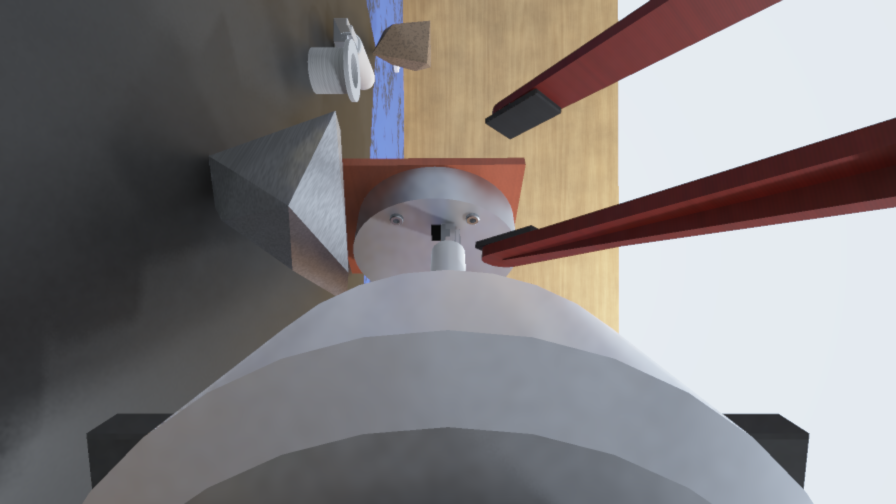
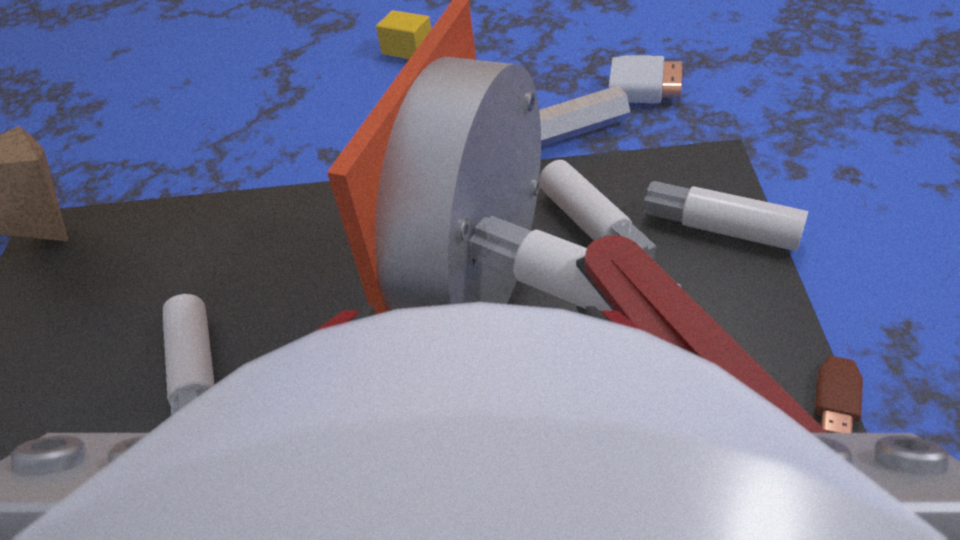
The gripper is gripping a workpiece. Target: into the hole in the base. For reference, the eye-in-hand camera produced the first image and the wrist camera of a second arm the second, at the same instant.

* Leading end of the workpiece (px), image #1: (448, 233)
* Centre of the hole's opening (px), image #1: (438, 232)
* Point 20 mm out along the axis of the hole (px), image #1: (438, 266)
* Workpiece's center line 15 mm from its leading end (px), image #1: (448, 252)
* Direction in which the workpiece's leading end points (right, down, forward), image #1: [0.00, -0.61, 0.80]
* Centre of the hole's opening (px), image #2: (479, 244)
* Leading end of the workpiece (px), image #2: (480, 236)
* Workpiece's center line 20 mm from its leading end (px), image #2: (542, 261)
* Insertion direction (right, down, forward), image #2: [-0.94, -0.18, 0.30]
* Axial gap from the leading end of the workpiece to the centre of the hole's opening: 1.5 mm
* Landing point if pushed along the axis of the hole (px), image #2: (475, 235)
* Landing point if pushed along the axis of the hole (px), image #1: (447, 231)
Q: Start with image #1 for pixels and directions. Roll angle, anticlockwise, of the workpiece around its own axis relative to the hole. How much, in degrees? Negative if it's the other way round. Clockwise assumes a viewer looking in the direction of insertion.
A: -2
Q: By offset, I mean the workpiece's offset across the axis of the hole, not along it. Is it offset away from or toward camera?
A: Toward
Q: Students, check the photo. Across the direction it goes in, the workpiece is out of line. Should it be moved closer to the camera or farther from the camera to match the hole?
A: Farther
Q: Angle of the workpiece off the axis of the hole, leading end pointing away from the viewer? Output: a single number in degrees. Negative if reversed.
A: 14
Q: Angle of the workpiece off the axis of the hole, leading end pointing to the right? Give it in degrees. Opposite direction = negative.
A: 1
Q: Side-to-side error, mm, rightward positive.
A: 4.6 mm
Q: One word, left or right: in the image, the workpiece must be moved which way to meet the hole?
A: left
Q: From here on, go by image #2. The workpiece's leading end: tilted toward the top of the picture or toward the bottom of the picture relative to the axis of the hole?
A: Up
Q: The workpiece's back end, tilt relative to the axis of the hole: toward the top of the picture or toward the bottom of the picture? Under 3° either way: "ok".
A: Down
